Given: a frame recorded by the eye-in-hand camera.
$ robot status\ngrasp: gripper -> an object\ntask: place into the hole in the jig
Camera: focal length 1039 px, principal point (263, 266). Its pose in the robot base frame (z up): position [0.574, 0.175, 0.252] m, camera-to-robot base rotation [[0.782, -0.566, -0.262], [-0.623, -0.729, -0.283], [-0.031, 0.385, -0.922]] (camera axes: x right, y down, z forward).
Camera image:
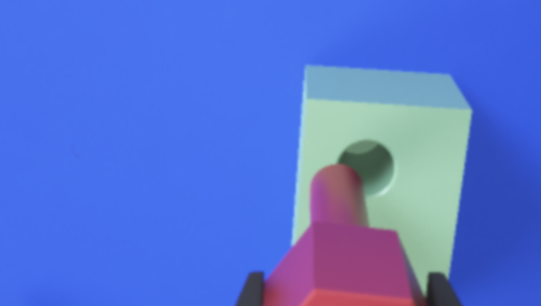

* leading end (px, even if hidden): (336, 187)
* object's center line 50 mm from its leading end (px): (344, 280)
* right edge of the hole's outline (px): (394, 165)
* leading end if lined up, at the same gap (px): (367, 176)
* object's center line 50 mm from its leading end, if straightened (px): (346, 280)
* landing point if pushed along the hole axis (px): (335, 180)
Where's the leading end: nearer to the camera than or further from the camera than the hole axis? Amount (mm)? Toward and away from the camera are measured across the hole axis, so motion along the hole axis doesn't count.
further, 1.3 mm
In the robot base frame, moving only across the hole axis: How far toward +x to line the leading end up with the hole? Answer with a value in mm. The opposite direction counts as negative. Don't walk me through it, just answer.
6.7
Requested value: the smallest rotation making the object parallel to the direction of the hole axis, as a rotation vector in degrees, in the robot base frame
[0, 0, 0]
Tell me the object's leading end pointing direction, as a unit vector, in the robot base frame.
[0.01, 0.00, -1.00]
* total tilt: 0°
